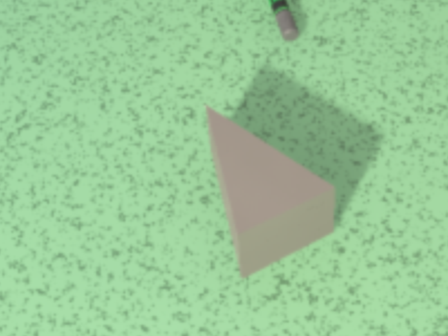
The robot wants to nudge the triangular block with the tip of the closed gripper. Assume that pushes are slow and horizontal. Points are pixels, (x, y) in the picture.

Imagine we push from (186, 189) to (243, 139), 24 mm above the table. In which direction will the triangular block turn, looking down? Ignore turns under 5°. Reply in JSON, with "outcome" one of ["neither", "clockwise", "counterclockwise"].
{"outcome": "clockwise"}
